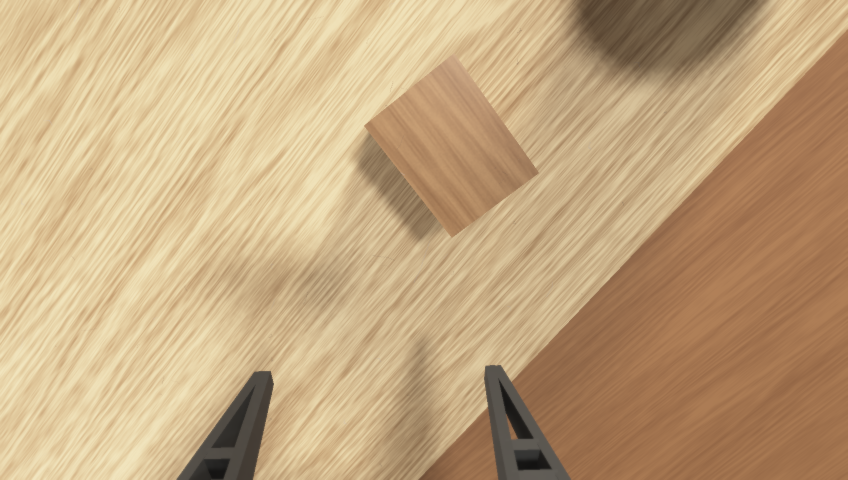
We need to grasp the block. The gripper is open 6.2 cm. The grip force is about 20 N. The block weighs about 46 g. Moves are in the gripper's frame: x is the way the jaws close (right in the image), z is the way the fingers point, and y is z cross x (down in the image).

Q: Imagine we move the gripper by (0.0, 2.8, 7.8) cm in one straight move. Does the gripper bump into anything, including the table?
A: Yes

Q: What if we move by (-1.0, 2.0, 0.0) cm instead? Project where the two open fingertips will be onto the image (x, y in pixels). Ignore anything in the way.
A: (250, 421) and (447, 416)

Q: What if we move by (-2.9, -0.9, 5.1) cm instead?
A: (217, 250) and (390, 246)
